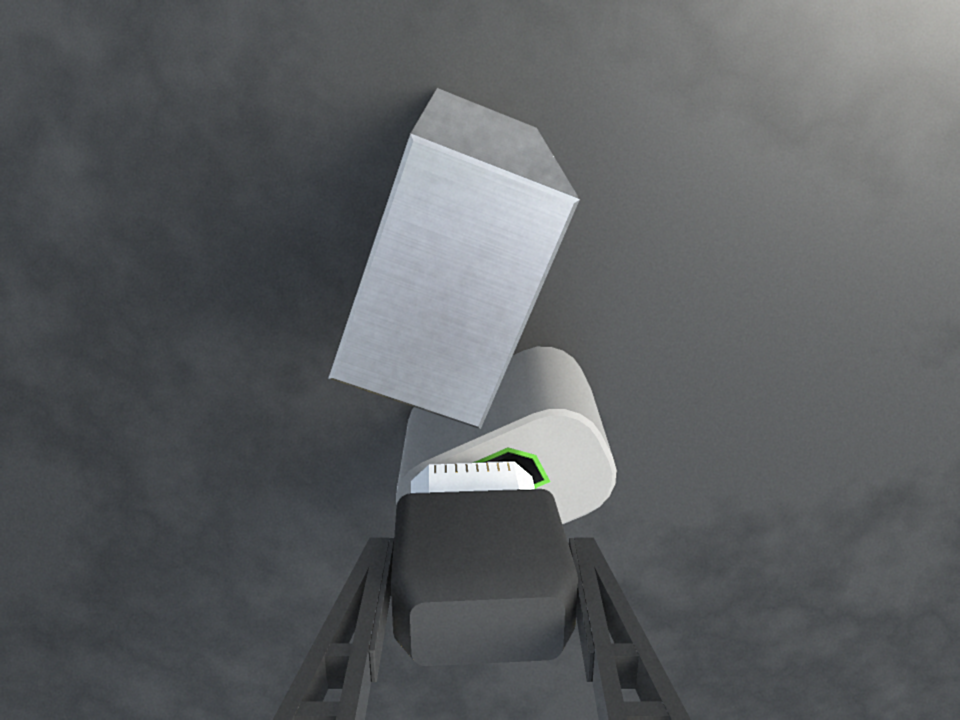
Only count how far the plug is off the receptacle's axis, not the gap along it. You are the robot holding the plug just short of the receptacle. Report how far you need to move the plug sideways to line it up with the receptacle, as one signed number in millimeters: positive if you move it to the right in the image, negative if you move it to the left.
+1.8 mm

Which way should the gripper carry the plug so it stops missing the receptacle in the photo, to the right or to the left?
It should carry it to the right.

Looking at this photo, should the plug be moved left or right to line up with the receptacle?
It should be moved right.

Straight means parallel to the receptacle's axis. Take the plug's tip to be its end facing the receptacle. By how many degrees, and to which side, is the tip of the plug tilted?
3° to the left

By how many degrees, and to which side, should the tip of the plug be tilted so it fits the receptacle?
3° to the right

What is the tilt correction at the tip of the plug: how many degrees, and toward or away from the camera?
3° toward the camera

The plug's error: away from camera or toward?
Toward the camera.

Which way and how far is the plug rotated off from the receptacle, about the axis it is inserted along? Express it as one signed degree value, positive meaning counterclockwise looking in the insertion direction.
-26°
